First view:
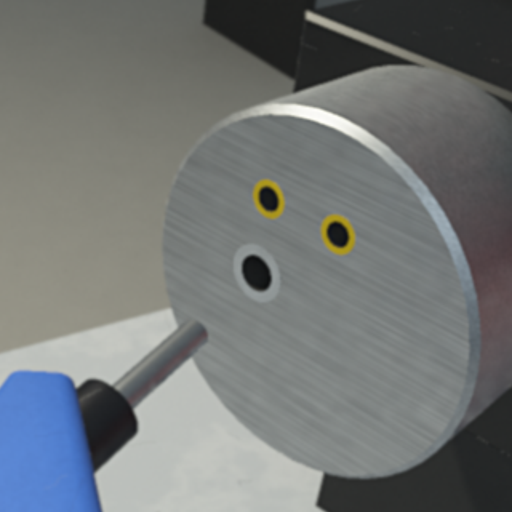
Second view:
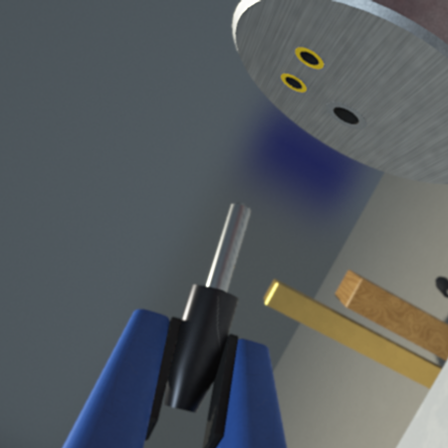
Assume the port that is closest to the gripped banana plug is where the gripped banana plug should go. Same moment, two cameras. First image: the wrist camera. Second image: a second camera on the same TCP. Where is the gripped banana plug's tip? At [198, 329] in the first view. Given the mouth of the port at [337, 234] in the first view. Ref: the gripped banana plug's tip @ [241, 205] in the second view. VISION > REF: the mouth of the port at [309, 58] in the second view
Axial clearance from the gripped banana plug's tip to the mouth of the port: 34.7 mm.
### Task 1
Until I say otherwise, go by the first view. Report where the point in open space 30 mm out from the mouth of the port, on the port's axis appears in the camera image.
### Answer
[210, 299]
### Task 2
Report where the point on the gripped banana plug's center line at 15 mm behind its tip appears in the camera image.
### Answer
[125, 394]
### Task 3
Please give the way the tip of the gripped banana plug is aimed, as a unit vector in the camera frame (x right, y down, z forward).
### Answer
[0.56, -0.57, 0.60]
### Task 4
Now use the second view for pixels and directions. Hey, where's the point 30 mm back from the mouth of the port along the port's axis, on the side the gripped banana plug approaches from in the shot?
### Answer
[243, 183]
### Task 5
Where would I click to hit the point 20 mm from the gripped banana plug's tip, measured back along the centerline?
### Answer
[212, 302]
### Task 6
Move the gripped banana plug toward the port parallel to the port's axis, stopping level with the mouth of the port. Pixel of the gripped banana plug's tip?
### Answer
[319, 57]
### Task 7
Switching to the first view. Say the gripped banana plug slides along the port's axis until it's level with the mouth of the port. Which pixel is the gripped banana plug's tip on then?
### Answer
[348, 249]
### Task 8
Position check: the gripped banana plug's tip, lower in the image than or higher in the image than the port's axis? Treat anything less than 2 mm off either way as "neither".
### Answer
Lower
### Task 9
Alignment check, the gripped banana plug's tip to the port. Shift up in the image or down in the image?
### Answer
Up
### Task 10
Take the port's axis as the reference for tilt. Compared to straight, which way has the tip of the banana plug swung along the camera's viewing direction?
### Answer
Toward the camera
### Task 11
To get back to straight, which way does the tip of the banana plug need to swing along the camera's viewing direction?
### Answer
Away from the camera
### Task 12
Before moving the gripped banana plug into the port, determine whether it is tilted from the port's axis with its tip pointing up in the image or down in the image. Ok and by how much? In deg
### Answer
11° up
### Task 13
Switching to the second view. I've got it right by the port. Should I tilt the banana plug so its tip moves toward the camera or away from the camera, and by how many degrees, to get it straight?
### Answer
Tip toward the camera, 5°
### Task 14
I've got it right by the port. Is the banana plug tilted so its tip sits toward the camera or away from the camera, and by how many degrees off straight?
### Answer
Tip away from the camera, 5°
